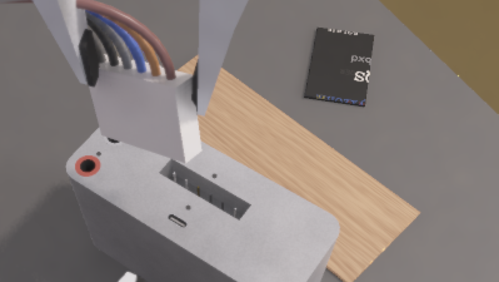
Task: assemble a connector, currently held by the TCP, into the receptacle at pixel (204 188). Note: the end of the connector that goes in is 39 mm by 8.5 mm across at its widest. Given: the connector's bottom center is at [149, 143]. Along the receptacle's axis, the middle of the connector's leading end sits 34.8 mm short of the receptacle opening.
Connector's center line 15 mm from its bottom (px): [141, 103]
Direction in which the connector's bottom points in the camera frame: [0.12, 0.72, 0.68]
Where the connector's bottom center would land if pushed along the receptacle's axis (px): [158, 198]
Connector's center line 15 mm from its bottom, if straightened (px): [145, 113]
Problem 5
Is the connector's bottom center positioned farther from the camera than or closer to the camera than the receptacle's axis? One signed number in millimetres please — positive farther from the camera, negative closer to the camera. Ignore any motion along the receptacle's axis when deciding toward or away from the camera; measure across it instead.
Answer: -3.1
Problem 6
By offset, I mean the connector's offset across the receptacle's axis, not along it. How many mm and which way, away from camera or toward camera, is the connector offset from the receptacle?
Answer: 3.1 mm toward the camera.
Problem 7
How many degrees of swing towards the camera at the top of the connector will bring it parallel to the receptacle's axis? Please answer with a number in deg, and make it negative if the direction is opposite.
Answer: 21
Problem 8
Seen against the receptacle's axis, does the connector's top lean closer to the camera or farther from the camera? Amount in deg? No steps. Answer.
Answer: 21° farther
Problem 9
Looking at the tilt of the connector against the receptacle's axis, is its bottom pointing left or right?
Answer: Right
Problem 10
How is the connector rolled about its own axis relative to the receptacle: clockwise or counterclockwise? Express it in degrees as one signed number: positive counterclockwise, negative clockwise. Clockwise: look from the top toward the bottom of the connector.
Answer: -1
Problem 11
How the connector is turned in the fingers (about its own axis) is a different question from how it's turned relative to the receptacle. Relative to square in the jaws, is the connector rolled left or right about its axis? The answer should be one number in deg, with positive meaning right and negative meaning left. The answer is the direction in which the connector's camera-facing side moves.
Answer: -25
